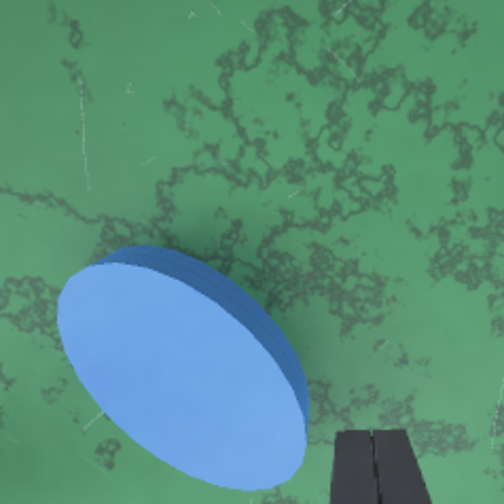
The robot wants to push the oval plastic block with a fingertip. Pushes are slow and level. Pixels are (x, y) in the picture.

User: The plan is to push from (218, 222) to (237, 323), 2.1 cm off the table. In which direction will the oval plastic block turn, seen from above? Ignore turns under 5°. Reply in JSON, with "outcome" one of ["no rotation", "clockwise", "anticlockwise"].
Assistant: {"outcome": "clockwise"}
